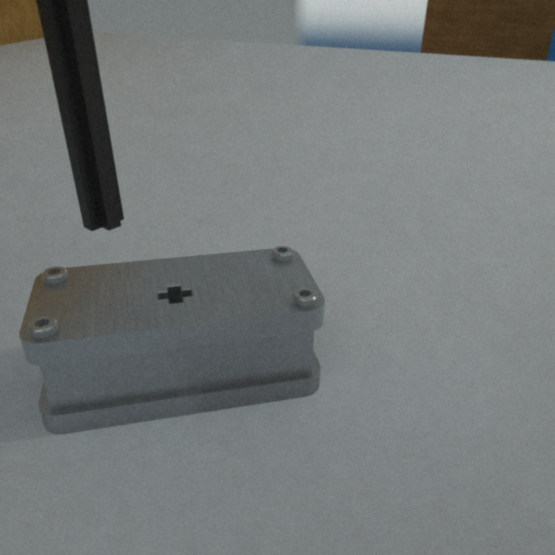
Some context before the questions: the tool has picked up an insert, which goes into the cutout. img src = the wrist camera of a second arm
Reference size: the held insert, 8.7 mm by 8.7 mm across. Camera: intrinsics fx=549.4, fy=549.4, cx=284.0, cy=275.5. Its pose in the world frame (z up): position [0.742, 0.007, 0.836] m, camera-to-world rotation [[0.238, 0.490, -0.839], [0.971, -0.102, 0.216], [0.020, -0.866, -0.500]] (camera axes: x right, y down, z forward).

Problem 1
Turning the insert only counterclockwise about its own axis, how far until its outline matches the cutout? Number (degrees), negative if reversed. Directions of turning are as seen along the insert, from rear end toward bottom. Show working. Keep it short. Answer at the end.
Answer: Across its bottom, its midline runs from [87, 229] to [120, 217]
Matched to the cutout, that would run from [84, 225] to [123, 221]
So it's rolled about 36° counterclockwise
Answer: -36

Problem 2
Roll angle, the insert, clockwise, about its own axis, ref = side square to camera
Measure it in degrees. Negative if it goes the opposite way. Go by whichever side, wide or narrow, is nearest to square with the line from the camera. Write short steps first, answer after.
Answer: Across its bottom, its midline runs from [87, 229] to [120, 217]
Square to the camera, that would run from [84, 226] to [123, 220]
So it's rolled about 30° counterclockwise
Answer: -30

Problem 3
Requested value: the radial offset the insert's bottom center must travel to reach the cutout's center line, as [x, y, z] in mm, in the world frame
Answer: [-5.3, 14.8, 0.0]

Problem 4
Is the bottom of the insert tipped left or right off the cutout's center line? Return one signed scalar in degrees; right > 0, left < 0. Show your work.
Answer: Bottom at [104, 223]
30 mm back along its center line: [79, 91]
If it were straight, that would be at [83, 91]
The difference has a component of 4.1 px left
At about 5.08 px/mm, that's 4.1 / 5.08 = 0.8 mm
Its rear end leans asin(0.8 / 30) = 2° that way, so its bottom points right
Answer: 2

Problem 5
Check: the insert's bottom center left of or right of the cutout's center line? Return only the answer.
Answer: left

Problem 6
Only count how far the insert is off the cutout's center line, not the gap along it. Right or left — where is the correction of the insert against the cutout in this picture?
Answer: Right

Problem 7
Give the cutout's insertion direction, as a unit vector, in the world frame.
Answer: [0.00, 0.00, -1.00]

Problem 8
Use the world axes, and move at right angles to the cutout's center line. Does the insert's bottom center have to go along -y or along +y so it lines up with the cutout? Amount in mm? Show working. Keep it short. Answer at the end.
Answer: Move right ≈ 15.0 mm, along [-0.04, 1.00, 0.00]
Move farther from the camera ≈ 4.8 mm, along [-1.00, -0.04, 0.00]
y: 15.0 × 1.0 + 4.8 × -0.04 = 14.8 mm
Answer: +y, 14.8 mm

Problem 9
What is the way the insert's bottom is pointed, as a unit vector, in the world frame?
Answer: [0.00, 0.03, -1.00]

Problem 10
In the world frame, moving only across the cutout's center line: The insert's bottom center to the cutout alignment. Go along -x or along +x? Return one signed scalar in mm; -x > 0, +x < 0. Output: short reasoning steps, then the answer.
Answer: Move right ≈ 15.0 mm, along [-0.04, 1.00, 0.00]
Move farther from the camera ≈ 4.8 mm, along [-1.00, -0.04, 0.00]
x: 15.0 × -0.04 + 4.8 × -1.0 = -5.4 mm
Answer: 5.4

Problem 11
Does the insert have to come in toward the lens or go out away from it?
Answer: out
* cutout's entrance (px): [175, 293]
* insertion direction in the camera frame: [-0.02, 0.87, 0.50]
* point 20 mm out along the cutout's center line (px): [168, 226]
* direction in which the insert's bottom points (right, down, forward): [0.01, 0.86, 0.50]
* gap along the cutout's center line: 24.6 mm
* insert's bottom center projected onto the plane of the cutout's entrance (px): [118, 310]
